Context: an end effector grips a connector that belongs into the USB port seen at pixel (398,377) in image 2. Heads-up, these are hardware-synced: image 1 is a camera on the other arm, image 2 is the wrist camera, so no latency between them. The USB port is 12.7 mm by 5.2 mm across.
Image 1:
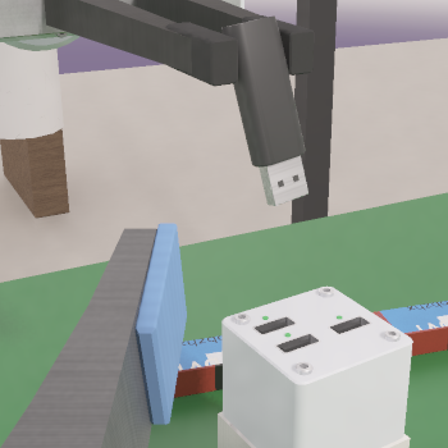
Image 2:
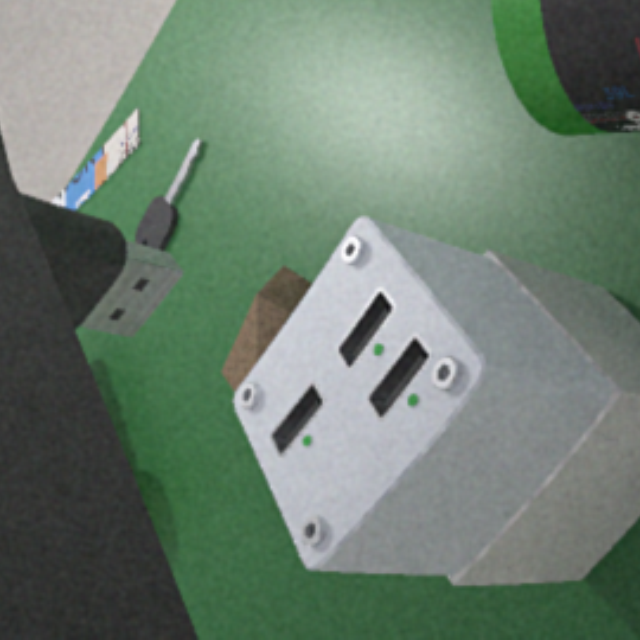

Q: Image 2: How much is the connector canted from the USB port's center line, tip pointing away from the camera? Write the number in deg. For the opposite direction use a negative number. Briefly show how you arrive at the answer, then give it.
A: If it were straight, the connector would be seen about 61° from end-on
It's seen about 45° from end-on
Its back end leans 61 - 45 = 16° closer to the camera, so its tip points farther from the camera
Answer: 16
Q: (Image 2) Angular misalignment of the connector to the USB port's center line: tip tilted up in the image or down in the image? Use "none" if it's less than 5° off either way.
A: none
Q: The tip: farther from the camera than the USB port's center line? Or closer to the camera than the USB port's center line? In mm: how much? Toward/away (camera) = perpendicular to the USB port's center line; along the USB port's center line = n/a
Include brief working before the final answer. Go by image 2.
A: Image 2: tip at (151, 295), USB port at (398, 377)
Image 1: tip at (288, 199), USB port at (274, 325)
Let g be the gap along the axis, d the offset away from image 2's camera, and s the offset downward in image 2
s ≈ -2.8 mm
In image 2 it looks 35.1 mm out along the axis: 0.71 g + 0.71 d + 0.01 s = 35.1
In image 1 it looks 36.3 mm out along the axis: 0.86 g - 0.22 d + 0.45 s = 36.3
Solving: g = 44.9 mm, d = 4.6 mm
Answer: 4.6 mm farther
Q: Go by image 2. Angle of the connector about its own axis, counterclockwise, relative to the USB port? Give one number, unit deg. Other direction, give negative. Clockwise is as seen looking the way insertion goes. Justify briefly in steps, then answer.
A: Across its tip, its midline runs from (125, 328) to (177, 262)
Matched to the USB port, that would run from (125, 327) to (177, 262)
So it's rolled about 0°
Answer: 0
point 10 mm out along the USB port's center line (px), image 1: (275, 297)
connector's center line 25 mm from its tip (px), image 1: (269, 114)
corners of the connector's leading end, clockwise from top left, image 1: (267, 205), (300, 192), (309, 193), (275, 206)
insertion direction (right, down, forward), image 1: [-0.03, 0.91, 0.40]
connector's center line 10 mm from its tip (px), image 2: (98, 282)
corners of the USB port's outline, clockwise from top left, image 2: (415, 335), (430, 356), (381, 419), (367, 398)
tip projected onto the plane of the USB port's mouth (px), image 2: (382, 356)
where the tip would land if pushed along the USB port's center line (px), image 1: (285, 333)
